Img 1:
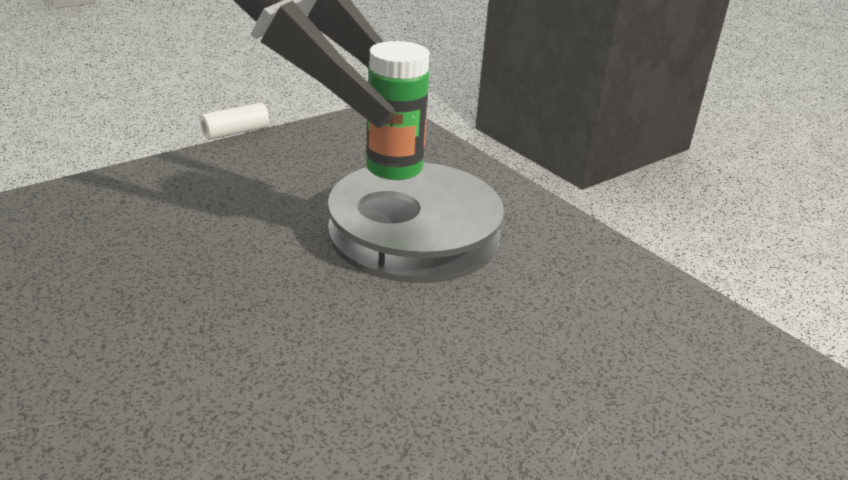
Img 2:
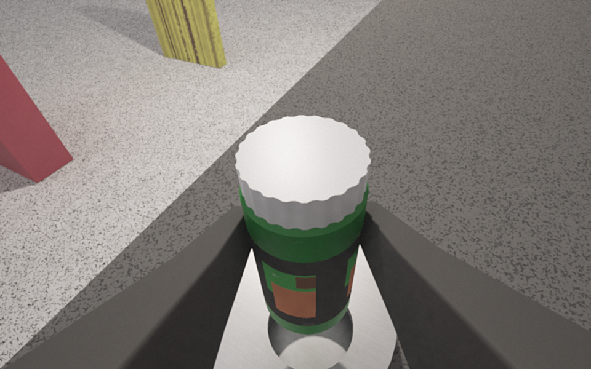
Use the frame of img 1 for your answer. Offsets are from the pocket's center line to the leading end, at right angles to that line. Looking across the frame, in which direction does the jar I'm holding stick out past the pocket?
To the right.
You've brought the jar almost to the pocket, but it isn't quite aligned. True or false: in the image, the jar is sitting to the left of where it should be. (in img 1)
False
